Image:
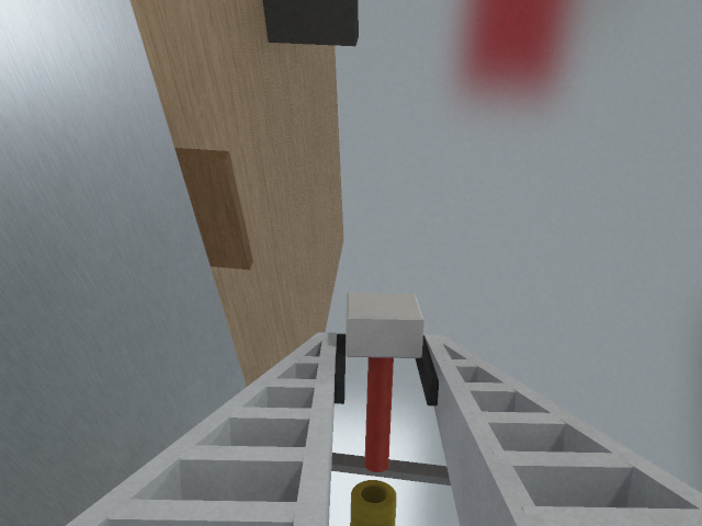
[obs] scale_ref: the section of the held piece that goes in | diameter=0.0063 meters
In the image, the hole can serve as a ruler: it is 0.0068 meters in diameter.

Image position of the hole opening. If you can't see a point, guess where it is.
(373,493)
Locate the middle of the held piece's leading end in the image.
(376,464)
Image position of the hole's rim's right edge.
(386,494)
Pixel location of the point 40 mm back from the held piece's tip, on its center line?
(382,321)
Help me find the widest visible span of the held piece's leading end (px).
24 px
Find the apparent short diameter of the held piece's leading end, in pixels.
15 px
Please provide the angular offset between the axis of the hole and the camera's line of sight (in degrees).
53°
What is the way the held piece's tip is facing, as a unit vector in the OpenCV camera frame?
[-0.02, 0.97, 0.26]
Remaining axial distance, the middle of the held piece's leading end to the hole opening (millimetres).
6.9 mm
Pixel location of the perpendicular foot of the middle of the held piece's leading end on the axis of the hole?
(374,470)
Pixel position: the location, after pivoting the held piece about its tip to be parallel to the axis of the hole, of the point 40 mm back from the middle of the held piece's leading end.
(382,321)
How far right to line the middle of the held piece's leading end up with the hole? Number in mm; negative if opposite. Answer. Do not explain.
-0.4
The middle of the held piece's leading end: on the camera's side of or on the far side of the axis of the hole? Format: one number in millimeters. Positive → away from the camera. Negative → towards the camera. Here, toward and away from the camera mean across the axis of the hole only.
2.3
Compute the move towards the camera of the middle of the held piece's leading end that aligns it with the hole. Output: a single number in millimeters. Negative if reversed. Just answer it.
2.3
